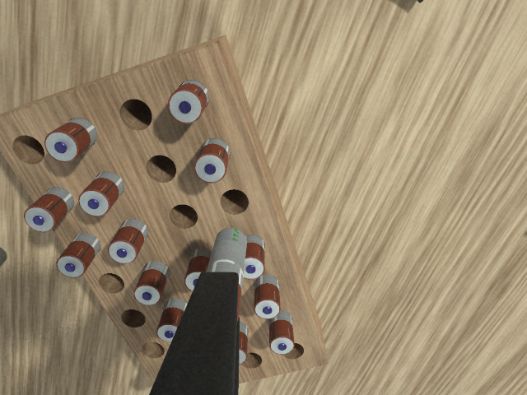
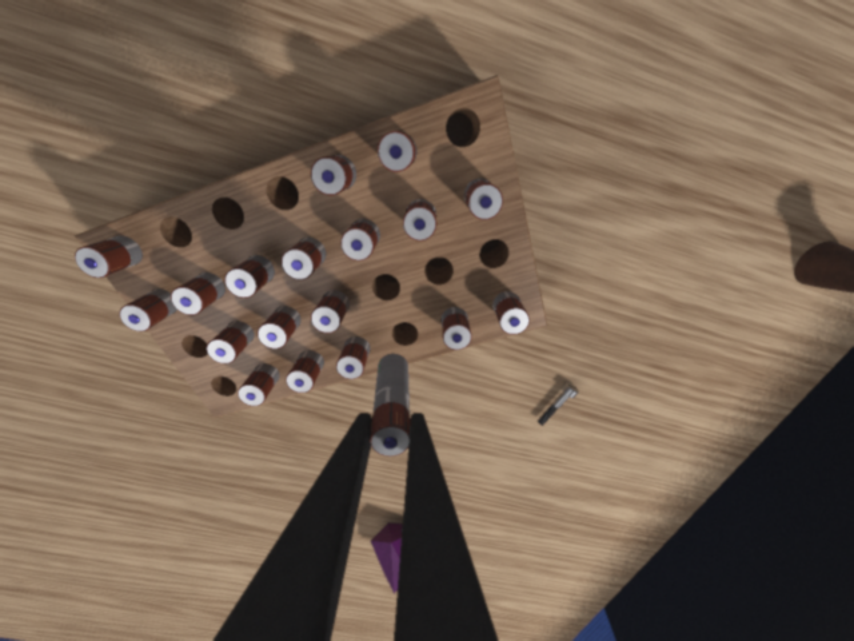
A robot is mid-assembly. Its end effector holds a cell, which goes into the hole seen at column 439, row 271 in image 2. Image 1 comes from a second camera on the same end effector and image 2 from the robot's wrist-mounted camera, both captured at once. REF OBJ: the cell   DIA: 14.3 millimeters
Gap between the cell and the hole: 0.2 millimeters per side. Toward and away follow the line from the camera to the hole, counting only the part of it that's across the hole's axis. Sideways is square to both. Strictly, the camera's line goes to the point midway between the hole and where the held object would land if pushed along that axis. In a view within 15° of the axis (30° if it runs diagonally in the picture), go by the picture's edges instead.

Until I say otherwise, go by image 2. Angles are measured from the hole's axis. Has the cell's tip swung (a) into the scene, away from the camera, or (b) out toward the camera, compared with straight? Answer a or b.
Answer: a
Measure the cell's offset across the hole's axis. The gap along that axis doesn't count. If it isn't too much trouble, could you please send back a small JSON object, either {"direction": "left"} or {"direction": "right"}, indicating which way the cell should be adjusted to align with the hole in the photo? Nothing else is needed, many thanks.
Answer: {"direction": "right"}
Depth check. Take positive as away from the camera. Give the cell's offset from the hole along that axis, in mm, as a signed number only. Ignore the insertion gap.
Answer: +38
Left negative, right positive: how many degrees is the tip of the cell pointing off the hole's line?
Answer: -4°
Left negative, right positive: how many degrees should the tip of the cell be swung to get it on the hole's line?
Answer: 4°
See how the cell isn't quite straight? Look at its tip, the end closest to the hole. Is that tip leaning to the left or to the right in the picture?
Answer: Left
